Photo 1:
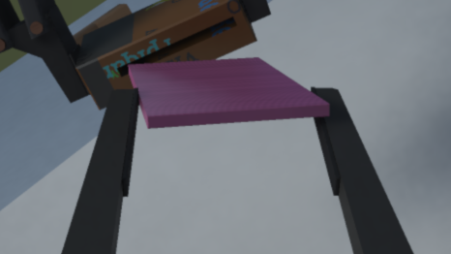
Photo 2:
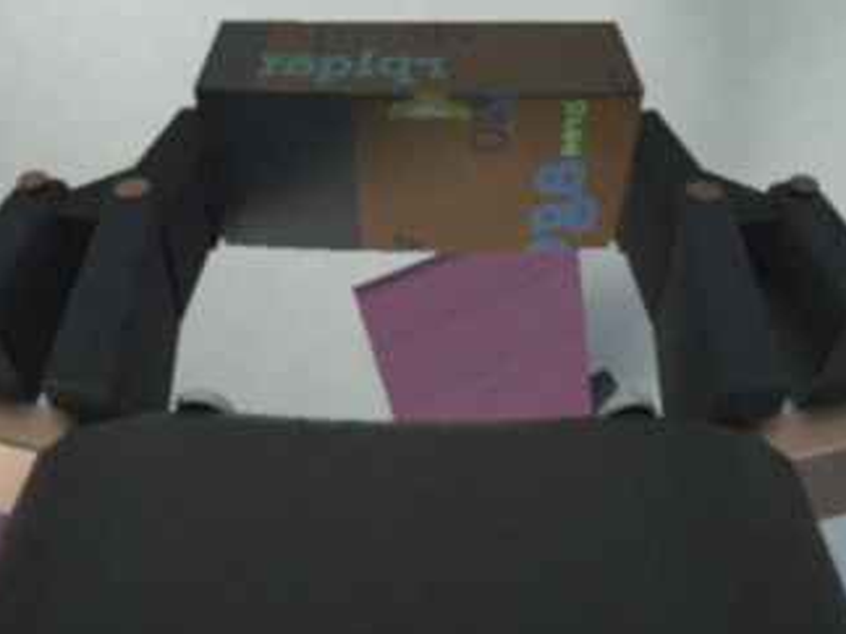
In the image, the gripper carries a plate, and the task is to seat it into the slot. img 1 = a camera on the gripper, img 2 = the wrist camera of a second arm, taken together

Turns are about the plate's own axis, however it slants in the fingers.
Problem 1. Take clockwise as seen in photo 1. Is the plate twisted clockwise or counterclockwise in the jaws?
counterclockwise

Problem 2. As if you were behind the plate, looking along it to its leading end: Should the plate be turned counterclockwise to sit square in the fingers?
no

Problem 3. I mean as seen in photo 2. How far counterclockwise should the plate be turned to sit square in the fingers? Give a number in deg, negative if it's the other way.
2

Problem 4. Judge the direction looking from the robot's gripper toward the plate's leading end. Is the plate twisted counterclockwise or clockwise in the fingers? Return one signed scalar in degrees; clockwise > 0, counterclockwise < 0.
-2
